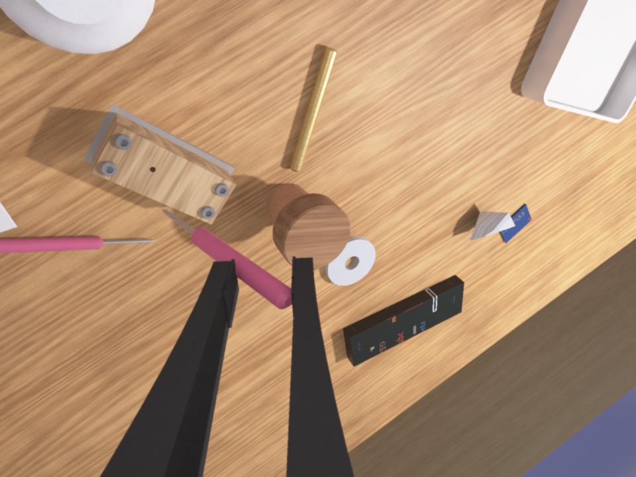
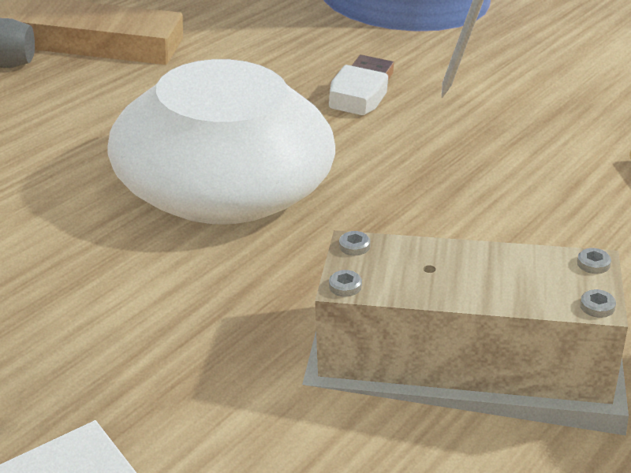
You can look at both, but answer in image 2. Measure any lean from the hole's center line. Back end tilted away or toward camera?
away
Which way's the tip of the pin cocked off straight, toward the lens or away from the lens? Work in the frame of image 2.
Toward
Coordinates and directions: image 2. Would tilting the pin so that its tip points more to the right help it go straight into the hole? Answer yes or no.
yes
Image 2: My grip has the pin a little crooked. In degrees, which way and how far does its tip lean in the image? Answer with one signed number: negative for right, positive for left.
17.3°
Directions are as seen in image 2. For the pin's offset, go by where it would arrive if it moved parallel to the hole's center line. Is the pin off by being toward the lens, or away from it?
Toward the lens, 1 mm.
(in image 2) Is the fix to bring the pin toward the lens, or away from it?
Away from the lens, 1 mm.
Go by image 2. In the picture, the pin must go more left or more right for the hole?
More left
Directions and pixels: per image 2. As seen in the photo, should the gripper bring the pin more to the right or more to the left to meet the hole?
It should bring it more to the left.
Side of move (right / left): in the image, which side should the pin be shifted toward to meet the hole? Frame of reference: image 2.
Left
